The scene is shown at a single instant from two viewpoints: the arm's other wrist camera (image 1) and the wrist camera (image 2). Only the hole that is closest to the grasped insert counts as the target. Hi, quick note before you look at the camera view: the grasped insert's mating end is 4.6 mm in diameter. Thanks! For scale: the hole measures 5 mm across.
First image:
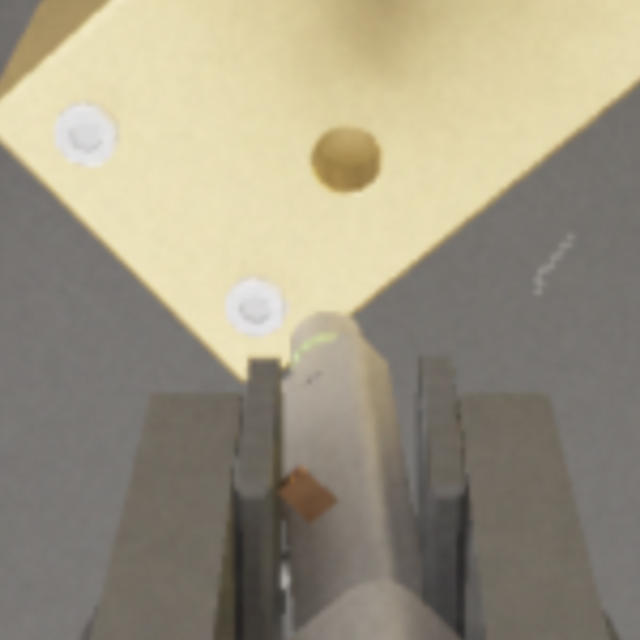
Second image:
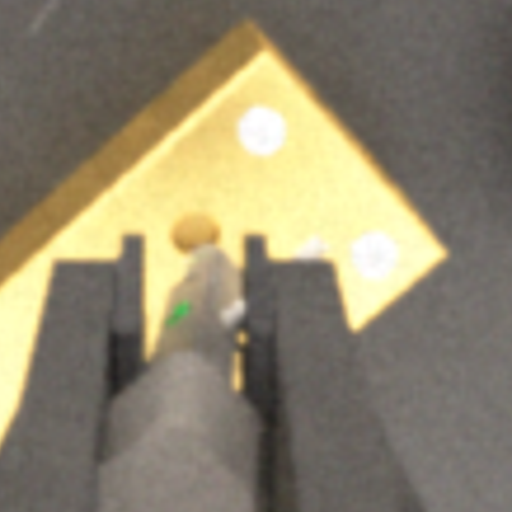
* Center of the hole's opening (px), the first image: (347, 161)
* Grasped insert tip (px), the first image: (326, 343)
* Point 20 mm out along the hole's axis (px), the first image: (335, 272)
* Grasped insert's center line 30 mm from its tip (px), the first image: (358, 587)
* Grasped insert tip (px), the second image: (210, 269)
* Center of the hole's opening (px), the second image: (195, 236)
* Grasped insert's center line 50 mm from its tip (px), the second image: (166, 496)
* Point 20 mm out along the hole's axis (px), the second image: (203, 290)
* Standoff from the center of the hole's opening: 24 mm
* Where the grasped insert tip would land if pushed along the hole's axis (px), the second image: (199, 206)
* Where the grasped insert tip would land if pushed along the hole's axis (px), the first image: (341, 201)
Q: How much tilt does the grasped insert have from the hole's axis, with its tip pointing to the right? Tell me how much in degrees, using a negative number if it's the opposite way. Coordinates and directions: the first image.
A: -6
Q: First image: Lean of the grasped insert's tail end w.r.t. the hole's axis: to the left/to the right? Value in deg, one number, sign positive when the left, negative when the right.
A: -6
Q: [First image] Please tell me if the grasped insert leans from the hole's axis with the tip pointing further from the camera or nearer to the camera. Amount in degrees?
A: Further, 1°
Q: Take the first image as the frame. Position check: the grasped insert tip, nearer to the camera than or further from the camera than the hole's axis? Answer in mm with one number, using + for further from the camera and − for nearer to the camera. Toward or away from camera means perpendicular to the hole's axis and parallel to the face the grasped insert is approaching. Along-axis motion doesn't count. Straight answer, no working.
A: 3
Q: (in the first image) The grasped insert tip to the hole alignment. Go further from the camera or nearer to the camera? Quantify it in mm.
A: Nearer, 3 mm
